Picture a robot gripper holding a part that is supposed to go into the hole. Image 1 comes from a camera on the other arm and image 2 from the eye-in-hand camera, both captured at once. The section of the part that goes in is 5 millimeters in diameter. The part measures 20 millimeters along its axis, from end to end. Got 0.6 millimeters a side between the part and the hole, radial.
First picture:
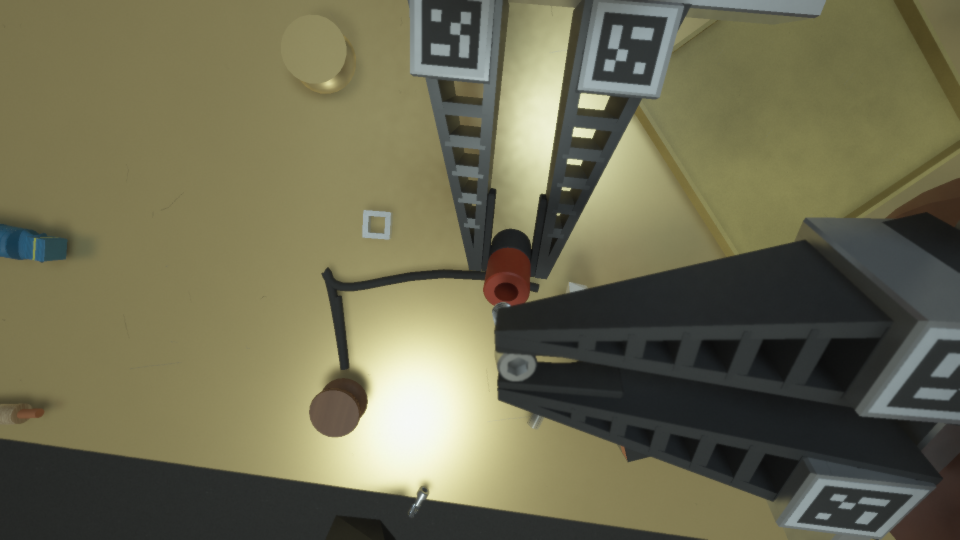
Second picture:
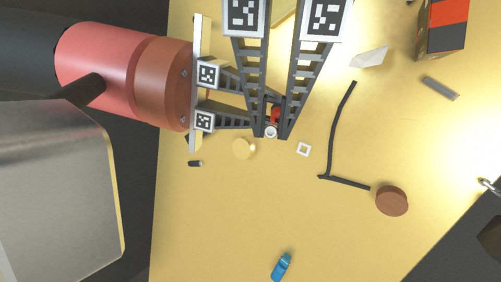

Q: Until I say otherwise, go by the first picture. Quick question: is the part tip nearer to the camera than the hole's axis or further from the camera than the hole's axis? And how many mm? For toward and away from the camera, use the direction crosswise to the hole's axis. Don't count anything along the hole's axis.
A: 2.5 mm nearer

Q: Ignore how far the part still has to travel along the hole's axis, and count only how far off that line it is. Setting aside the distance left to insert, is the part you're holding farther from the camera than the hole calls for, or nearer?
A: Nearer

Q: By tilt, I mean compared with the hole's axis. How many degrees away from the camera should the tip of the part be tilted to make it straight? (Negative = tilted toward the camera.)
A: -10°

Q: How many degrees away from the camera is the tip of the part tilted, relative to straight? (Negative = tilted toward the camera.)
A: 10°

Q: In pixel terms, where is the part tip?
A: (502, 310)

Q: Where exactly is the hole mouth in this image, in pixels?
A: (506, 292)

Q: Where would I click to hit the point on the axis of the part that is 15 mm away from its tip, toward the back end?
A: (512, 349)

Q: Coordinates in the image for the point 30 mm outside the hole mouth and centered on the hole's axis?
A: (496, 385)

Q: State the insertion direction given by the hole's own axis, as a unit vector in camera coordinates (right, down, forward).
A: [0.11, -0.56, 0.82]

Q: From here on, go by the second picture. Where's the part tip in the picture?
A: (275, 126)

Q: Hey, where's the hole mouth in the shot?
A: (278, 120)

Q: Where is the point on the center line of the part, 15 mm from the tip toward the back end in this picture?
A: (271, 130)

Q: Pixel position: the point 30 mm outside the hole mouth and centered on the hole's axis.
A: (279, 139)

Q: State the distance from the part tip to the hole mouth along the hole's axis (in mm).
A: 10.4

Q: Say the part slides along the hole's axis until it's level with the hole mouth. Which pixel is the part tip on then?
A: (275, 120)

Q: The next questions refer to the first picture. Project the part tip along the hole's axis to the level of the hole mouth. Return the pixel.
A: (505, 284)

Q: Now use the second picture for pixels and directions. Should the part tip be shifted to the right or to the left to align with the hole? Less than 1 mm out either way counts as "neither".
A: right
